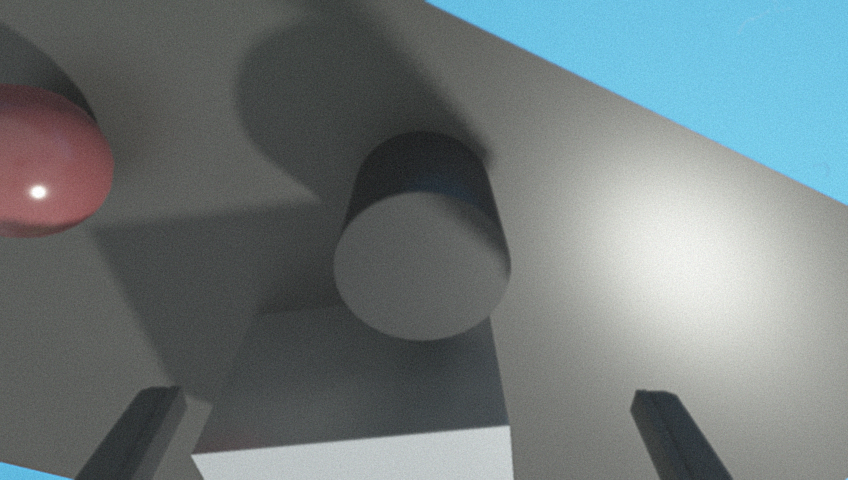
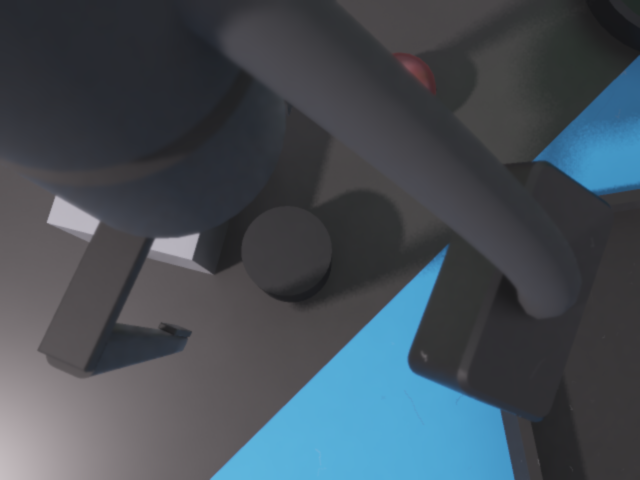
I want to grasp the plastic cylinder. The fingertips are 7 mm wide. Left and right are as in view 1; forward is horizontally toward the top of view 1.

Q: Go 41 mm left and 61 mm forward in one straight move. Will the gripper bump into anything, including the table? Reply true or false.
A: false
